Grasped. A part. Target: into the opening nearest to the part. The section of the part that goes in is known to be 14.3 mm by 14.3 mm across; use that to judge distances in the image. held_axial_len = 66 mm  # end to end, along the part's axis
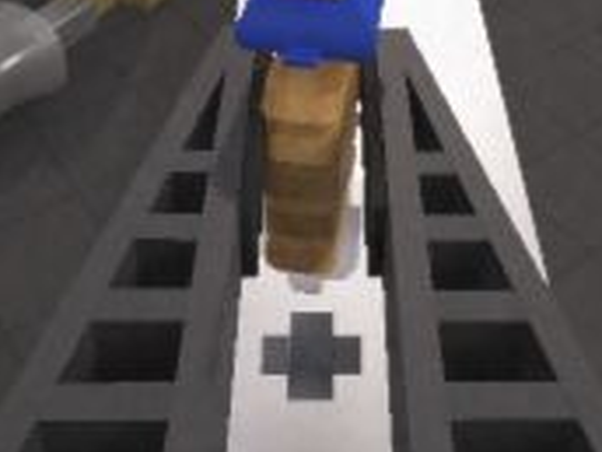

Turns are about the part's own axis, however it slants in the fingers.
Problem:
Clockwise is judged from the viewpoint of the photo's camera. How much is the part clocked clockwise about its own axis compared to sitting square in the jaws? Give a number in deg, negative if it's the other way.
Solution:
+9
